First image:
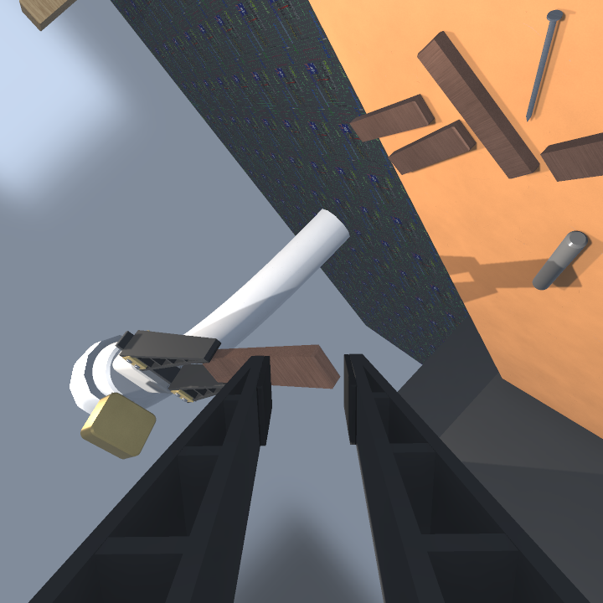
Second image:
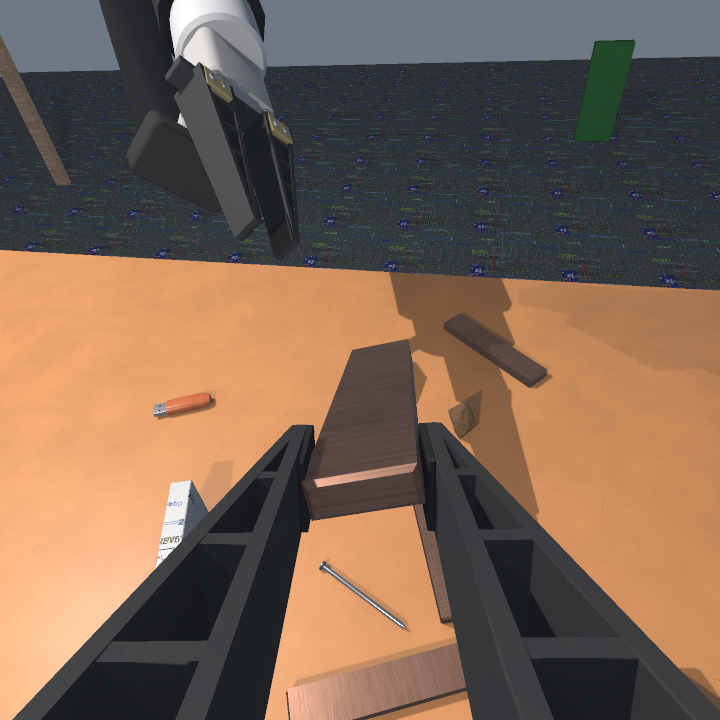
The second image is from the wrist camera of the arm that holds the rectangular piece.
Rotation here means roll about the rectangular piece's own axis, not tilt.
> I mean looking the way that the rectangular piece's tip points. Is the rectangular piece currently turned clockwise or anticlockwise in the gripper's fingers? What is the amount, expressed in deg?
11° anticlockwise
